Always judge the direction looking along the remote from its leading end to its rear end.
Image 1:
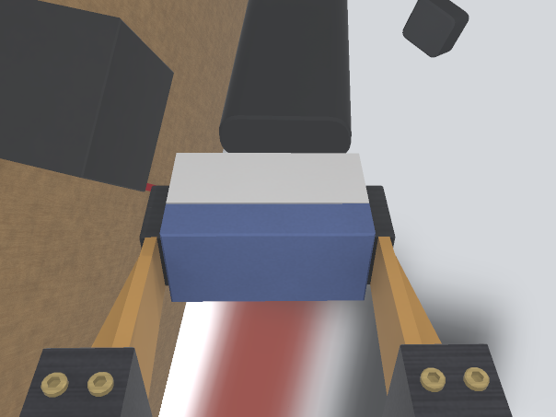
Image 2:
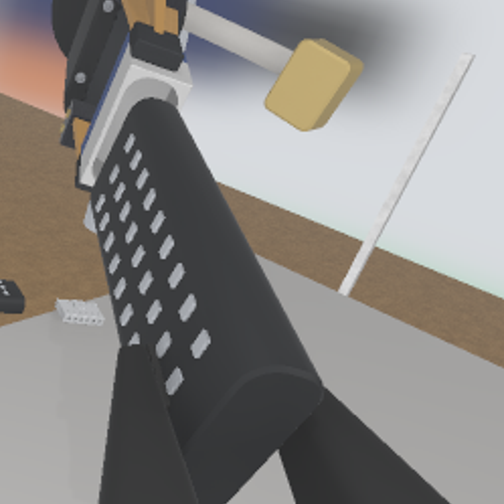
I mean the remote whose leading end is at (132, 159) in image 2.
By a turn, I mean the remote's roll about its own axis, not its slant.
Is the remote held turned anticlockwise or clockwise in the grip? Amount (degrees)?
anticlockwise, 19°
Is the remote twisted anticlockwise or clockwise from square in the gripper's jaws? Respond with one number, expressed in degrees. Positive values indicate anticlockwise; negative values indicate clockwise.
+19
